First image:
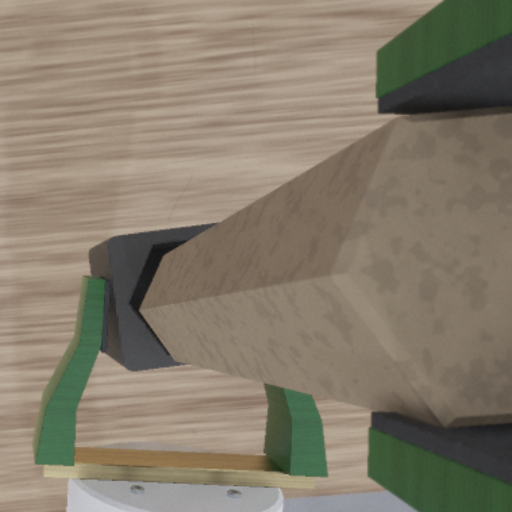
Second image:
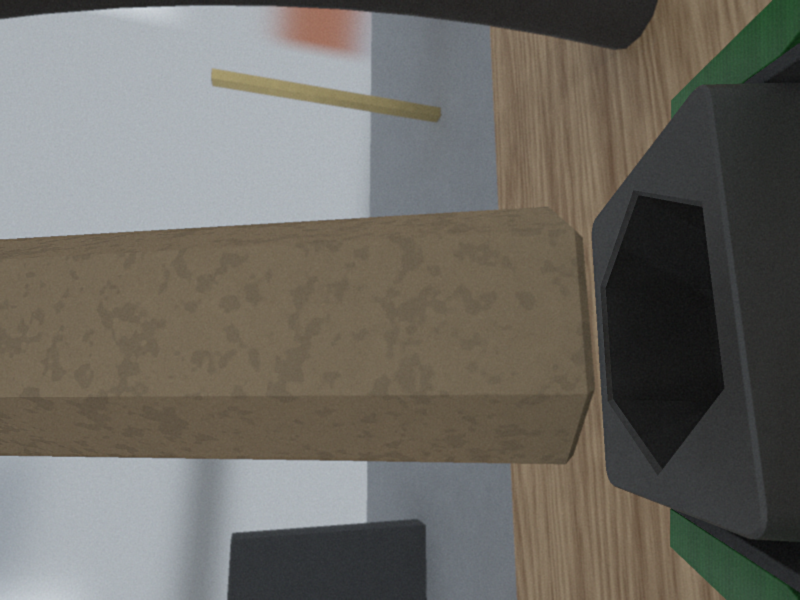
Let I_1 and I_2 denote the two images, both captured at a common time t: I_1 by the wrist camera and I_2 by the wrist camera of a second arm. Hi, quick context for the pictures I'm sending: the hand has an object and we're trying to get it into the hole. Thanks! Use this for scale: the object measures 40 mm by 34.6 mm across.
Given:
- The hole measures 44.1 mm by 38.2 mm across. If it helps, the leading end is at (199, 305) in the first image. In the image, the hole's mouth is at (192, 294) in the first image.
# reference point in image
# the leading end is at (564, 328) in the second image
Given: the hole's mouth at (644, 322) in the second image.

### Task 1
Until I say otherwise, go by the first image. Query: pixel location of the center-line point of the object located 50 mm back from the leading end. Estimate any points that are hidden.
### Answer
(246, 298)
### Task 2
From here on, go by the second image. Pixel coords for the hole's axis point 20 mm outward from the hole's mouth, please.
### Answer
(516, 320)
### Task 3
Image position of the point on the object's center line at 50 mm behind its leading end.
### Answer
(257, 335)
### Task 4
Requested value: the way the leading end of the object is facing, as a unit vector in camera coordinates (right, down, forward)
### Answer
[0.99, -0.03, -0.14]
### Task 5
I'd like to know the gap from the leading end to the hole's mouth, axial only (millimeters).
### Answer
13.2 mm
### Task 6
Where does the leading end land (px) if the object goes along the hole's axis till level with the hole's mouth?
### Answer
(654, 330)
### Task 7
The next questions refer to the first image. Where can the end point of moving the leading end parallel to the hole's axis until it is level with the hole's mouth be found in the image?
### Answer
(188, 304)
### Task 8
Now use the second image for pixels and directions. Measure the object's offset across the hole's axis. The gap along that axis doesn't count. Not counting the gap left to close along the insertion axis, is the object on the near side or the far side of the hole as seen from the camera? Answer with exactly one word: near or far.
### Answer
near
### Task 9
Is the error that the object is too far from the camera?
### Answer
No
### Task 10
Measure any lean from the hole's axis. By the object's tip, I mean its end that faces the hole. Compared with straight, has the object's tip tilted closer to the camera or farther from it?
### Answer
Closer to the camera.
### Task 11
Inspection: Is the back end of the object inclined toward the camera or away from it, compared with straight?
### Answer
The back end is inclined 3° away from the camera.
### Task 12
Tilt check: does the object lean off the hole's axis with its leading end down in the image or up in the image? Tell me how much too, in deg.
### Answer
Up, 3 degrees
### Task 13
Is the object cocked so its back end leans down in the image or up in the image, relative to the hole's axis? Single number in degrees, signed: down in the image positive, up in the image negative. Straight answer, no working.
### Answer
3
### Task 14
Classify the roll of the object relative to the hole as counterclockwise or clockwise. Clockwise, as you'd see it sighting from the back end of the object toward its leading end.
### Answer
Clockwise
